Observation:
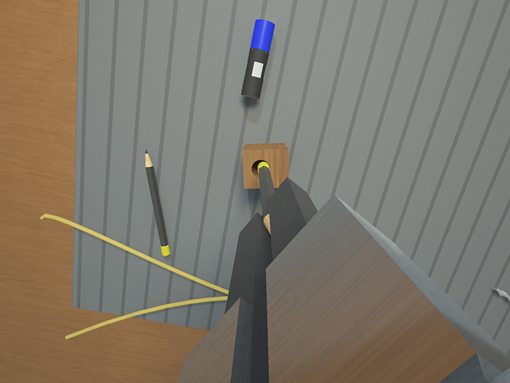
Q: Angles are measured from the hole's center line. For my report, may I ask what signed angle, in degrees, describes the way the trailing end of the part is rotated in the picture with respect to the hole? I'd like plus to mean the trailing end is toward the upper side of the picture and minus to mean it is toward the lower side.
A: -2°
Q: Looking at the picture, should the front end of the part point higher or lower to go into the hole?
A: lower
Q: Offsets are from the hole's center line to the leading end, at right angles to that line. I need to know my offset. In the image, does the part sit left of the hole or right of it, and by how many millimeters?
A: Right of it, 2 mm
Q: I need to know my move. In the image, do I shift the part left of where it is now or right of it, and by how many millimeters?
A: Left of it, 2 mm
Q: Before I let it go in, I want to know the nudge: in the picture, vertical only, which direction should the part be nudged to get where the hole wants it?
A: Down
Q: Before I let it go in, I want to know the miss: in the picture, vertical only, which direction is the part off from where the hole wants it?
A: Up
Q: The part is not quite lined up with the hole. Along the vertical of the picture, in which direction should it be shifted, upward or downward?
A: Downward
